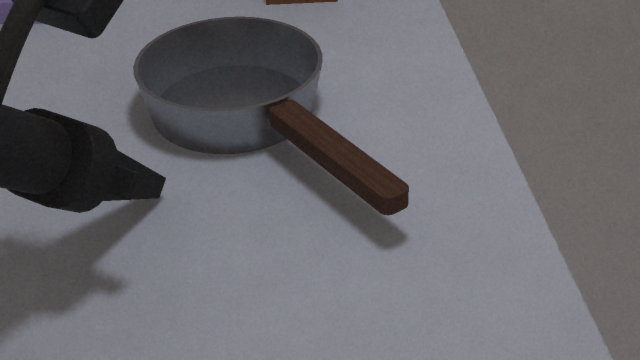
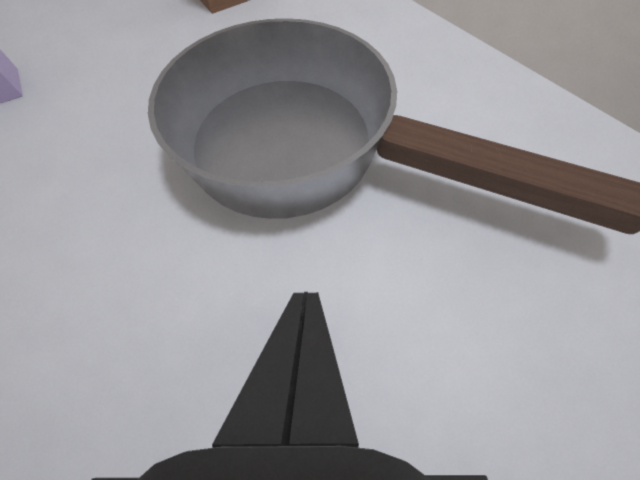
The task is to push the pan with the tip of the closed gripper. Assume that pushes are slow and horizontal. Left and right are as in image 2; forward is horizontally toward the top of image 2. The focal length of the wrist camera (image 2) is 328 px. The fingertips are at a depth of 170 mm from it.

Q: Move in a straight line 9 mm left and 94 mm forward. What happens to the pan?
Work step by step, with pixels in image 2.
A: The push goes from [306, 303] to [296, 163].
In image 2, it goes mostly up.
The center of mass is at [293, 129]. Projected to the push's height, it's at [294, 135].
The push's line passes through the center of mass.
Pushing up, through the center of mass, slides it with almost no turn.
Answer: It slides along with almost no turn.
